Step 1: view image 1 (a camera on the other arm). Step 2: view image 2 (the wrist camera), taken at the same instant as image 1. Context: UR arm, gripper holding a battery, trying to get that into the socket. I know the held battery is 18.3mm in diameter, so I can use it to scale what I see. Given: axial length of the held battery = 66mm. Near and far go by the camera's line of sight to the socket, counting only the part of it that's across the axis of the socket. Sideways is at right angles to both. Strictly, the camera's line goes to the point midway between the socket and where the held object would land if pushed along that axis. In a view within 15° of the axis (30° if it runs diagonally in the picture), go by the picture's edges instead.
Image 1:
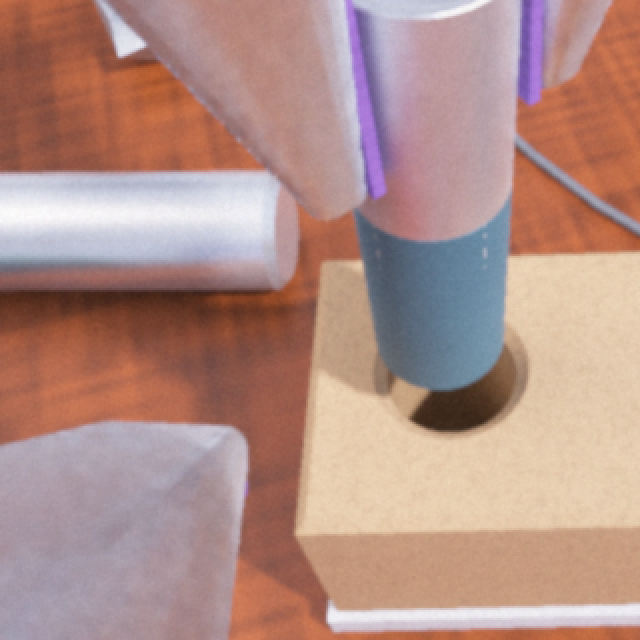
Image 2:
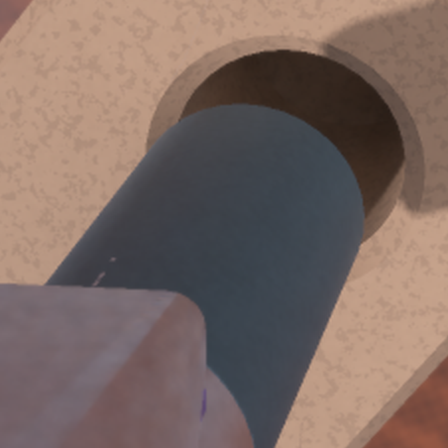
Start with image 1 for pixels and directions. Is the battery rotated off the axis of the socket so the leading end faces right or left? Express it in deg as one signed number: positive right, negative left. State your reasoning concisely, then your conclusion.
Leading end at (440, 334)
50 mm back along its center line: (424, 73)
If it were straight, that would be at (405, 65)
The difference has a component of 17.1 px right
At about 10.19 px/mm, that's 17.1 / 10.19 = 1.7 mm
Its rear end leans asin(1.7 / 50) = 2° that way, so its leading end points left
So: -2
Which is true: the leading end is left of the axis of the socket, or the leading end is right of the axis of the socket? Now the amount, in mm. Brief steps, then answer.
Leading end at (440, 334), socket at (451, 368)
Gap along the axis ≈ 11.9 mm
Pushed straight in, it lands at (445, 375)
Its miss has a component of 6.3 px left
Scale that way ≈ 6.53 px/mm
Offset = 6.3 / 6.53 = 1.0 mm
So: 1.0 mm left
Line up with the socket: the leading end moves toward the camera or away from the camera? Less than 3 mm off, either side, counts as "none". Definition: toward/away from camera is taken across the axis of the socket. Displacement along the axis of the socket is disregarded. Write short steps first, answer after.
Image 1: leading end at (440, 334), socket at (451, 368)
Image 2: leading end at (250, 209), socket at (285, 167)
Let g be the gap along the axis, d the offset away from image 1's camera, and s the offset to the right in image 1
s ≈ -1.0 mm
In image 1 it looks 5.0 mm out along the axis: 0.5 g + 0.86 d + 0.01 s = 5.0
In image 2 it looks -1.0 mm across the axis (right is positive): 0.99 d - 0.12 s = -1.0
Solving: g = 12.0 mm, d = -1.1 mm
So: none
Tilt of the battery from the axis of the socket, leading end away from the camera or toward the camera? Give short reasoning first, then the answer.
If it were straight, the battery would be seen about 32° from end-on
It's seen about 31° from end-on
Its rear end leans 32 - 31 = 1° toward the camera, so its leading end points away from the camera
So: Away
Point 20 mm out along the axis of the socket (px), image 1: (442, 294)
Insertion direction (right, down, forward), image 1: [0.03, 0.56, 0.83]
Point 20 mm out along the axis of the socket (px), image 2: (234, 272)
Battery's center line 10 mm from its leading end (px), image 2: (216, 267)
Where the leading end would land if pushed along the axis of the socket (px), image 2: (279, 151)
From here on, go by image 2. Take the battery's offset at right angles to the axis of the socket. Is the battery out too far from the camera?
No
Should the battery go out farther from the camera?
Yes
